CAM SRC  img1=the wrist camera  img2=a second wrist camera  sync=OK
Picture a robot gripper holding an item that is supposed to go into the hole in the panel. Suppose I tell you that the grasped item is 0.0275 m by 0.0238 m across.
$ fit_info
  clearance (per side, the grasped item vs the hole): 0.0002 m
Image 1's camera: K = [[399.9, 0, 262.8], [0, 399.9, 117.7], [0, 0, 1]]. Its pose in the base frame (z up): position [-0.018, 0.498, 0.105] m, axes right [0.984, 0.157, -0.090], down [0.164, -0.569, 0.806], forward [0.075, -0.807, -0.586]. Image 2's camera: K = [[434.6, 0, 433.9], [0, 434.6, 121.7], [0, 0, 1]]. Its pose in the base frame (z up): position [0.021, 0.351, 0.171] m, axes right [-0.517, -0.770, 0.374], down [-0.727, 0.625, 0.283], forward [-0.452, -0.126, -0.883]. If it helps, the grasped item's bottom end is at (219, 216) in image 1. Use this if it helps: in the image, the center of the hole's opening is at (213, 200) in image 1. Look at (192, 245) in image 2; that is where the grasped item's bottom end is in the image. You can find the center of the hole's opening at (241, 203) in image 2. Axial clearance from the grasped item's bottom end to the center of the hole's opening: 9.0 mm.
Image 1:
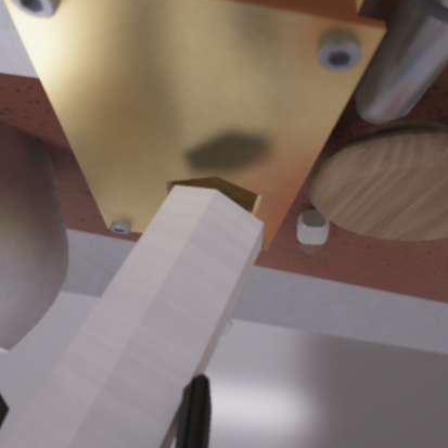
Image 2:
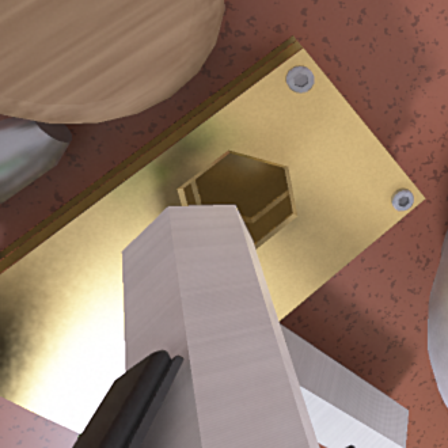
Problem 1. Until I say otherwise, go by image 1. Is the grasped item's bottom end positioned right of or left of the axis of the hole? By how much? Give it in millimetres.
2.4 mm right
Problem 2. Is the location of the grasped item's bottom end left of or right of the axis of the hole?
right
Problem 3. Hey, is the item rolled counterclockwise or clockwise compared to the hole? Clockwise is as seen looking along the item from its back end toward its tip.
counterclockwise
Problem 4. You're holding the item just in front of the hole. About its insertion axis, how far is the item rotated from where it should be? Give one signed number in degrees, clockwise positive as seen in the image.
-8°
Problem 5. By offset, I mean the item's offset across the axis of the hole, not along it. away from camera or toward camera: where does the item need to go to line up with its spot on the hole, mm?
away from camera, 11.5 mm
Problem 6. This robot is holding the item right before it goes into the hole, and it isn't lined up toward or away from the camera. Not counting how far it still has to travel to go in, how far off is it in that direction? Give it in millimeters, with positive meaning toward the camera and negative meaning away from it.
+11.5 mm
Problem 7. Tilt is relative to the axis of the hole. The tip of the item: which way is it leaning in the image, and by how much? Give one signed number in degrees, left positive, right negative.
-19°
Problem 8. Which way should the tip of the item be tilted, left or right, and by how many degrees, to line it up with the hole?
Left, 19 degrees
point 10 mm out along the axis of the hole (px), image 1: (207, 234)
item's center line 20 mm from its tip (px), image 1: (177, 292)
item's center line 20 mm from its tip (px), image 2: (205, 314)
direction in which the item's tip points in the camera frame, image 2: [-0.51, -0.51, 0.69]
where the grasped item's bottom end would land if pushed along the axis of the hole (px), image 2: (196, 226)
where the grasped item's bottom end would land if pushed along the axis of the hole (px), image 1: (224, 184)
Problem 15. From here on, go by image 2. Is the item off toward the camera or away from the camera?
away from the camera
